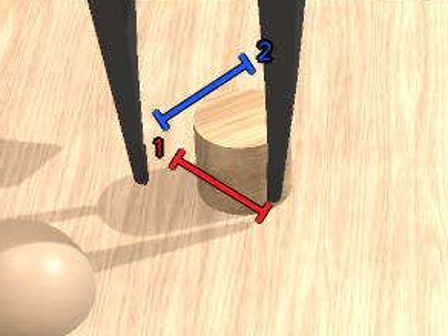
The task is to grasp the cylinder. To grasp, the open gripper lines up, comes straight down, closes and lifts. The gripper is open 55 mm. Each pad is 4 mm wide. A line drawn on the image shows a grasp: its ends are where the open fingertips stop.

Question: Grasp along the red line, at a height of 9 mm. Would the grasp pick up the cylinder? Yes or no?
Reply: No
